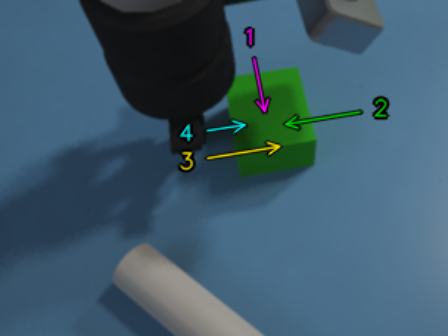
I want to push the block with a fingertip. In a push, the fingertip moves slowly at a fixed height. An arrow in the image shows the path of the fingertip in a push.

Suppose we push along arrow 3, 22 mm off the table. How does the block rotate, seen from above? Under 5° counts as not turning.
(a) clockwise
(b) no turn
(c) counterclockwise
c
